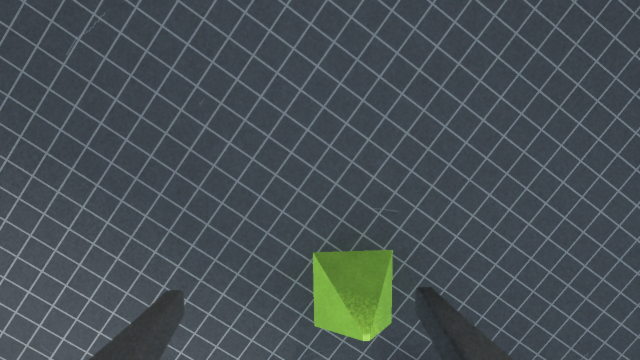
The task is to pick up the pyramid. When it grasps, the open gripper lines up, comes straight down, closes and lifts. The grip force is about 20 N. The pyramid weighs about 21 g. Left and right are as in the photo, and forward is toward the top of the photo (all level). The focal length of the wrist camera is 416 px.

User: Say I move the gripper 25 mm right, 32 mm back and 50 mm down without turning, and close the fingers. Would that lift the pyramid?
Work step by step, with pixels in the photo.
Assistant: Open fingertips: [279, 314] and [437, 311]
Their height above the table: 24 mm
Way in: clear.
The fingers overlap it by 19 mm from their tips.
Width at the pads: 17 mm
Once gripped, the pads press on it about 25° from head-on.
Weight: about 21 g
Center of mass: [356, 299], 0 mm horizontally from the middle of where it's gripped
The pads can hold that.
Answer: Yes.
